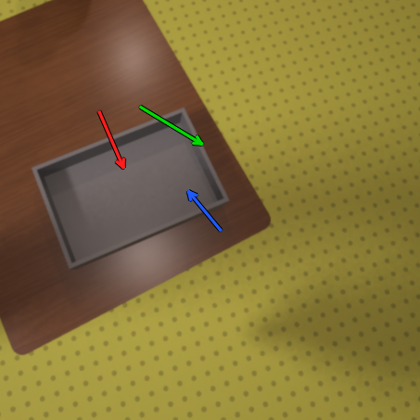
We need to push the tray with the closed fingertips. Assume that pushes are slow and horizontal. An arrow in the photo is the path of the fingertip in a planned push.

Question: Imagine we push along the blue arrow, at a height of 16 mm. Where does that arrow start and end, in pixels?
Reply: From (220, 230) to (188, 191)

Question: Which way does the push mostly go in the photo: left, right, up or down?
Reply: up

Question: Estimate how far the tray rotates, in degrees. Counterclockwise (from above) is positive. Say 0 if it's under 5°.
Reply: 15
